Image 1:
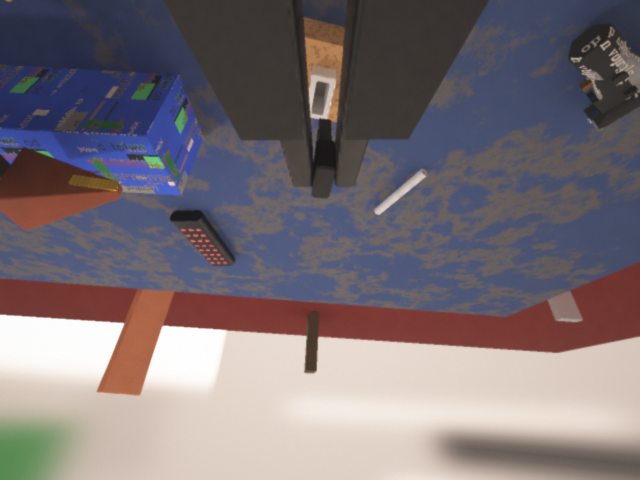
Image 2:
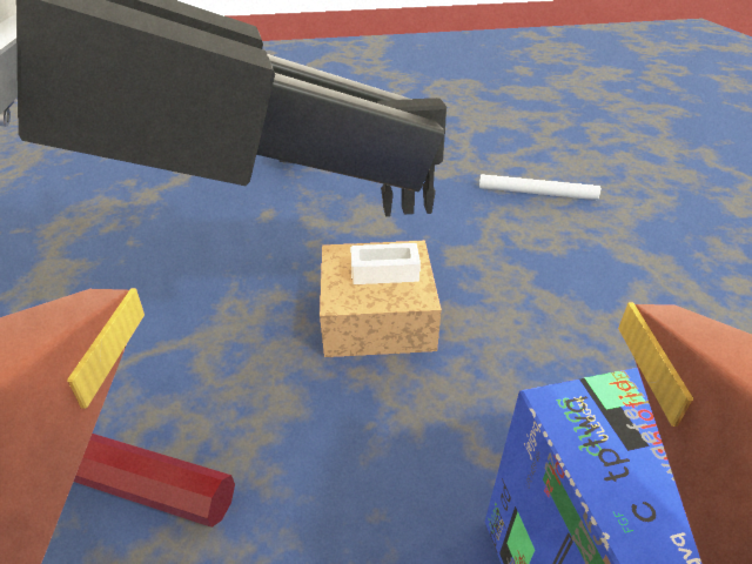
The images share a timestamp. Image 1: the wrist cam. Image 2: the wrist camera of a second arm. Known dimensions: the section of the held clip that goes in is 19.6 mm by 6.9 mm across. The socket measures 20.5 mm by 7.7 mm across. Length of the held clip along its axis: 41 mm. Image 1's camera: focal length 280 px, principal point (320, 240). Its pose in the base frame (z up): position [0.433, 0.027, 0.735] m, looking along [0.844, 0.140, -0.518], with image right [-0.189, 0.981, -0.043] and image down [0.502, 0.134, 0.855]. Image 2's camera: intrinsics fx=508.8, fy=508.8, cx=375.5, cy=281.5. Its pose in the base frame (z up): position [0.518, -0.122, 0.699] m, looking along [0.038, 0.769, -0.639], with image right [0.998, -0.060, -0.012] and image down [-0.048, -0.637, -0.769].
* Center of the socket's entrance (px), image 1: (319, 99)
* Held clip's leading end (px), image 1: (322, 132)
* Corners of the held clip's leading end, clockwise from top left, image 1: (319, 118), (331, 119), (326, 144), (315, 143)
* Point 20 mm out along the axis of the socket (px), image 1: (318, 120)
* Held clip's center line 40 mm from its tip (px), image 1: (323, 183)
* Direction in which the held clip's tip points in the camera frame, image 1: [0.00, -0.86, 0.51]
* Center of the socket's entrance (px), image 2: (384, 253)
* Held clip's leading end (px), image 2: (407, 210)
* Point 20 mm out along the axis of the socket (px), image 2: (384, 210)
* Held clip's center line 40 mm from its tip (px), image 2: (410, 104)
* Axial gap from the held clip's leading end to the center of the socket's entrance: 16.8 mm
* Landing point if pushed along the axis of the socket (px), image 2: (406, 246)
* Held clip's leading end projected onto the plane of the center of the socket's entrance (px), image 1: (324, 114)
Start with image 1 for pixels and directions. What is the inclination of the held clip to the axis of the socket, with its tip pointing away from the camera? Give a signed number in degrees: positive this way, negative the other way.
0
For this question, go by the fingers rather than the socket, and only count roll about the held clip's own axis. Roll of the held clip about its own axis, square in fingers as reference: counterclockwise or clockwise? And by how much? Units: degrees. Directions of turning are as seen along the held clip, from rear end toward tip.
Clockwise, 8°
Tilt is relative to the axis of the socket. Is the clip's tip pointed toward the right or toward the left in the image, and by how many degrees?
Toward the left, 2°
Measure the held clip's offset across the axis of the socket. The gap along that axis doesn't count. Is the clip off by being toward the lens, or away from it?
Away from the lens, 9.5 mm.
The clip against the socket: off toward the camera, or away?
away
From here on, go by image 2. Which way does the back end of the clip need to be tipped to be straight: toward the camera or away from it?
The back end needs to be tipped toward the camera.
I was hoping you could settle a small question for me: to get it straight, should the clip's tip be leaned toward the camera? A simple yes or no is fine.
No
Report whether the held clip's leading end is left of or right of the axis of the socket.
Right
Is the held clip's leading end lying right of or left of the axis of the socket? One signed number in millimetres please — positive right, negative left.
8.5
